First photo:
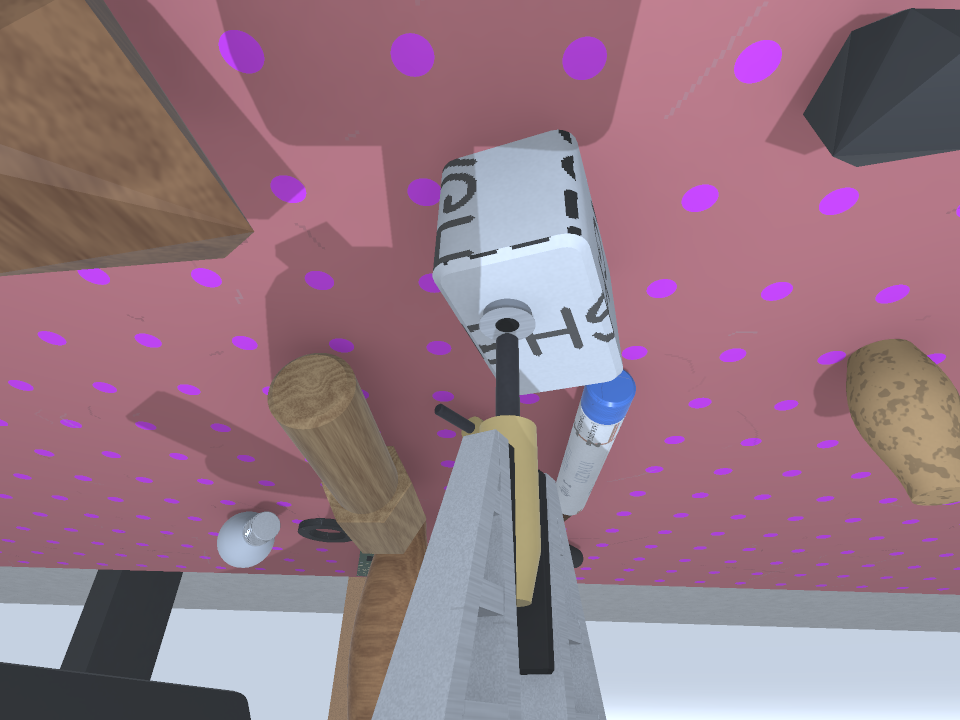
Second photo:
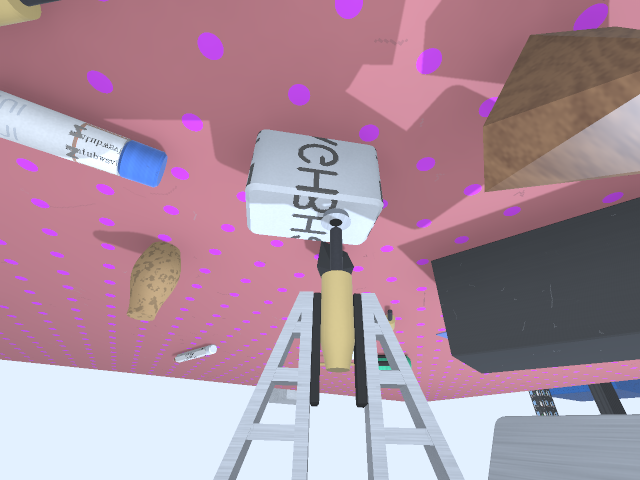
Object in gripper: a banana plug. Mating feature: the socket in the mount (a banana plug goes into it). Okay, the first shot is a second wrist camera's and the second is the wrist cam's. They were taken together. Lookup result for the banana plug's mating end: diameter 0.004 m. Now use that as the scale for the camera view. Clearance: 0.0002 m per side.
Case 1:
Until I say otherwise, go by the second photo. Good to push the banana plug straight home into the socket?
Yes. It's lined up and straight, so guide it straight in.
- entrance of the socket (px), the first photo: x=507, y=325
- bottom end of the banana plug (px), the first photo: x=507, y=337
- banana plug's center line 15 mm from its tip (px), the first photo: x=507, y=412
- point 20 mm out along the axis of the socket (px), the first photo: x=507, y=424
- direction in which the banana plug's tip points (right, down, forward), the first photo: [0.03, -0.83, 0.56]
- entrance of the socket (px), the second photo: x=335, y=222
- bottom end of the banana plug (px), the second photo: x=336, y=229
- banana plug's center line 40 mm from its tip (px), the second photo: x=337, y=353
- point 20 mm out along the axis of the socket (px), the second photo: x=336, y=274
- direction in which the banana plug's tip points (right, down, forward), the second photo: [0.02, -0.83, 0.56]
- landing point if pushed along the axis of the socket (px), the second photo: x=335, y=222
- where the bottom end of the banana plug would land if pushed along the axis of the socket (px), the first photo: x=507, y=325
